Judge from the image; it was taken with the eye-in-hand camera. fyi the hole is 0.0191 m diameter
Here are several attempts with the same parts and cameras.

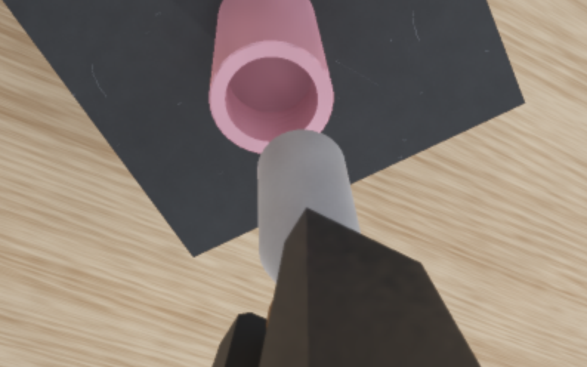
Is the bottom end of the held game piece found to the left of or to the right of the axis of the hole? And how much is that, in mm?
right, 4.5 mm
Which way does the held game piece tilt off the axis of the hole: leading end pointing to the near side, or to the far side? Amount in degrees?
0°
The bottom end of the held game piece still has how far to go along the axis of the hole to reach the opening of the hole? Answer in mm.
21.9 mm

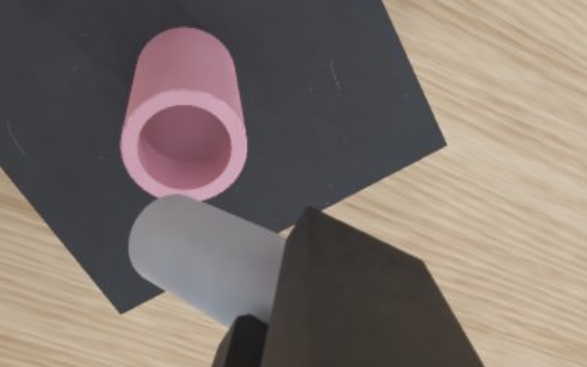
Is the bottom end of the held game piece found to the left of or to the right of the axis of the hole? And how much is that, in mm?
left, 2.3 mm
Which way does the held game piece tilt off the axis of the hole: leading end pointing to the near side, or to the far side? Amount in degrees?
far side, 12°
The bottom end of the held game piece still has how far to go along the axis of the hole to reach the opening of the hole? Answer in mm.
27.4 mm

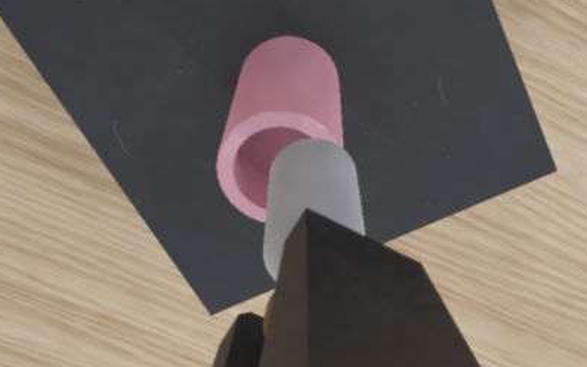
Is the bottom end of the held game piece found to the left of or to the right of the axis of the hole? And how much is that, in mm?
right, 6.3 mm
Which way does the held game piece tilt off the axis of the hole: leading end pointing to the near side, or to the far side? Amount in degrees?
0°
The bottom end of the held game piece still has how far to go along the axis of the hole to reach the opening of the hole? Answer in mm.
10.2 mm

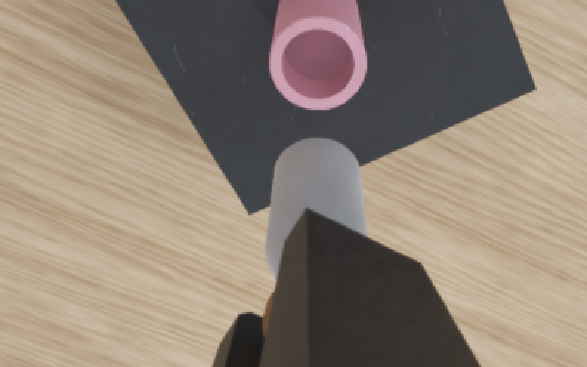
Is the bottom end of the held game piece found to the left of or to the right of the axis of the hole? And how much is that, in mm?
0.0 mm
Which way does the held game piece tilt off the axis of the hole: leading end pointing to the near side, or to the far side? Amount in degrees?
0°
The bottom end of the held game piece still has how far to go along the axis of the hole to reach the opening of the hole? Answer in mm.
63.2 mm
